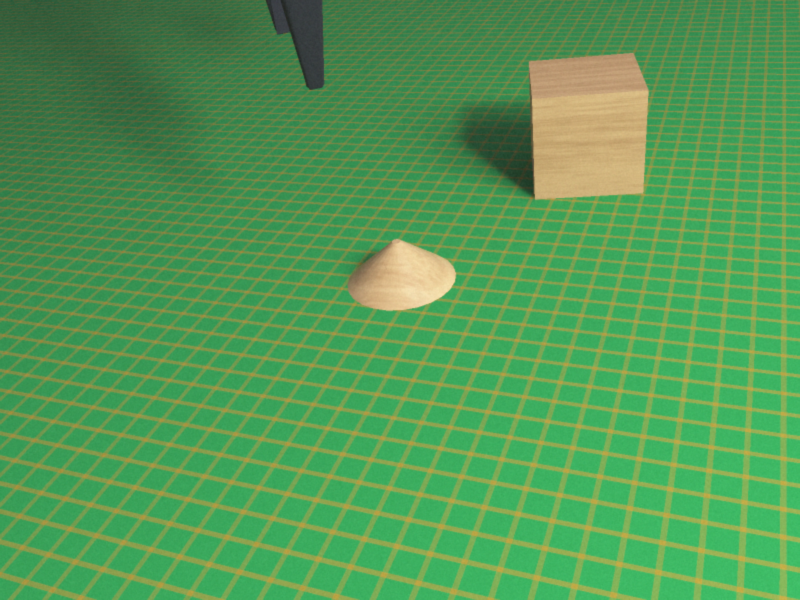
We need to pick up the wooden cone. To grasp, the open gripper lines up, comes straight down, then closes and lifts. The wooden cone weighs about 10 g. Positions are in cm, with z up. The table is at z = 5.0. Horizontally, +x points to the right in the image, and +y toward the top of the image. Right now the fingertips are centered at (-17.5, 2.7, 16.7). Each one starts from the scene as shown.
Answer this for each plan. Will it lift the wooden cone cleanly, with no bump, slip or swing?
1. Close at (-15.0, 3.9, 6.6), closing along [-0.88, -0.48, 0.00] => No
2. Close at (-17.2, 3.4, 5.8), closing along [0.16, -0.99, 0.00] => No
